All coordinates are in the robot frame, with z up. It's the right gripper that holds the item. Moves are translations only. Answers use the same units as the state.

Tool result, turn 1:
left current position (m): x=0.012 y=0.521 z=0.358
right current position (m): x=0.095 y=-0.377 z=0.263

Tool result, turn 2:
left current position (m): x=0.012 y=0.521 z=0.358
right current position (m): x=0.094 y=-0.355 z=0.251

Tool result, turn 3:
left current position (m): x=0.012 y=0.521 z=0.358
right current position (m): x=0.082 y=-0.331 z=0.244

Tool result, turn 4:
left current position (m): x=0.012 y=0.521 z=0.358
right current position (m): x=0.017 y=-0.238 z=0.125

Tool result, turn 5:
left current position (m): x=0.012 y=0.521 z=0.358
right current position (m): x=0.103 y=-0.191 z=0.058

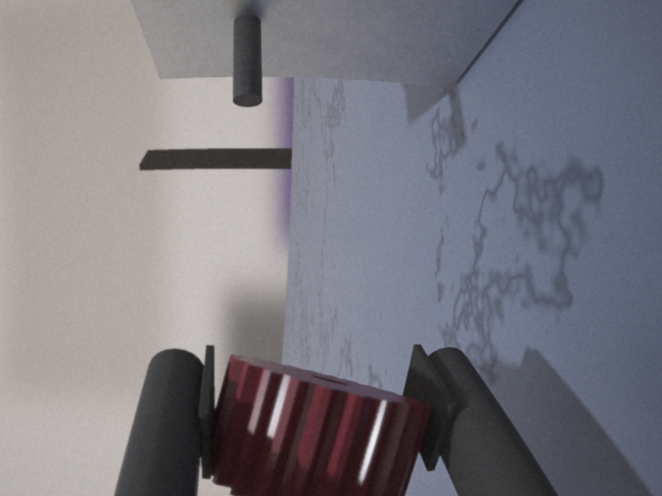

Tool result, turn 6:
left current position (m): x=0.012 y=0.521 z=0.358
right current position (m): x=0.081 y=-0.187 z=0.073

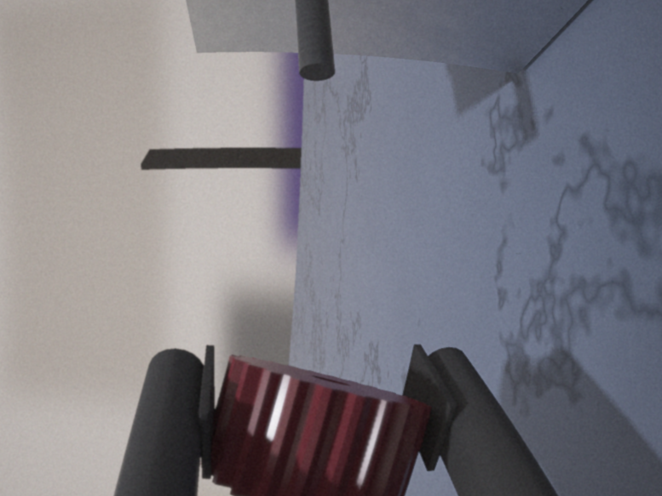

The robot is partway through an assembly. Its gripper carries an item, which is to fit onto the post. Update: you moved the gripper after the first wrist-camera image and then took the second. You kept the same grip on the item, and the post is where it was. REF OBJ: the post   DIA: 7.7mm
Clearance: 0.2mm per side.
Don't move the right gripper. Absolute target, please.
x=0.081 y=-0.187 z=0.073
